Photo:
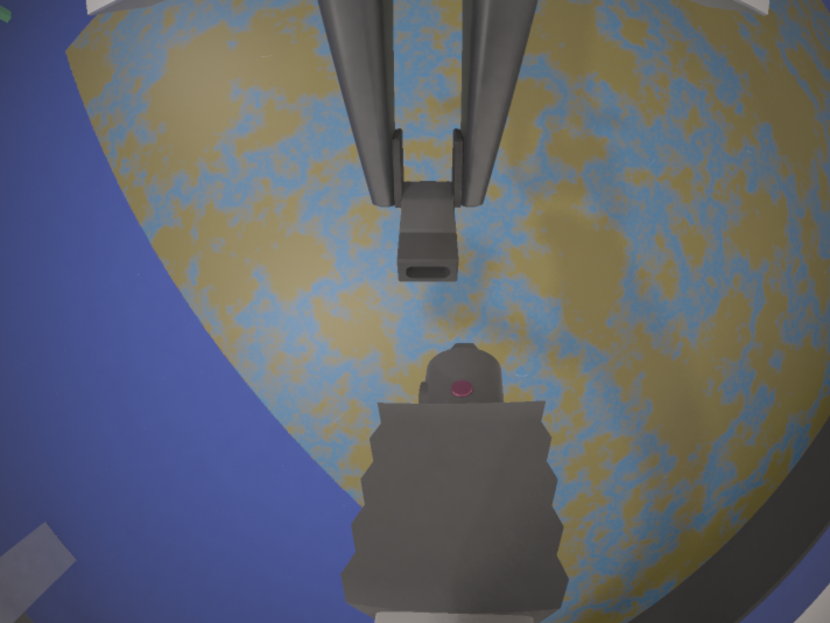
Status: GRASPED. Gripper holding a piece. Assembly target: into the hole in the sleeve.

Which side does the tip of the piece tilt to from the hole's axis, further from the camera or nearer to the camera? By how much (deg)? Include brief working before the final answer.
If it were straight, the piece would be seen about 57° from end-on
It's seen about 42° from end-on
Its tail end leans 57 - 42 = 15° nearer to the camera, so its tip points further from the camera
So: 15° further
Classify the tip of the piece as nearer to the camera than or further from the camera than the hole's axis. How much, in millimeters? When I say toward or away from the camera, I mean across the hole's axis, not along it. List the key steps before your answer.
Tip at (464, 345), hole at (427, 272)
Gap along the axis ≈ 11.2 mm
Pushed straight in, it lands at (460, 289)
Its miss has a component of 18.2 px further from the camera
Scale that way ≈ 4.08 px/mm
Offset = 18.2 / 4.08 = 4.5 mm
So: 4.5 mm further
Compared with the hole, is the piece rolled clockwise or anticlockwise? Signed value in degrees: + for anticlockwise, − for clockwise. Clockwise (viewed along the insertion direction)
6
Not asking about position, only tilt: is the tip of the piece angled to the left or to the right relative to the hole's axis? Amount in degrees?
4° right
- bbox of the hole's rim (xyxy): [405, 266, 450, 278]
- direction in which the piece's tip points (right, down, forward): [0.08, -0.55, 0.83]
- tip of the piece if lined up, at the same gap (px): (427, 329)
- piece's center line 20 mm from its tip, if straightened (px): (471, 475)
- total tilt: 15°
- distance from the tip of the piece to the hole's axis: 6.9 mm
